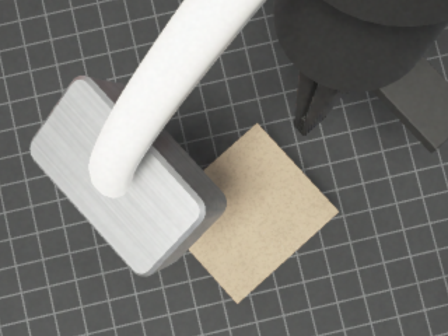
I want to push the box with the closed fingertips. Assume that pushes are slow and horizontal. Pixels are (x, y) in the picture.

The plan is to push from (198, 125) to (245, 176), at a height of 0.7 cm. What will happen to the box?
It slides, and turns clockwise by about 10° (seen from above).
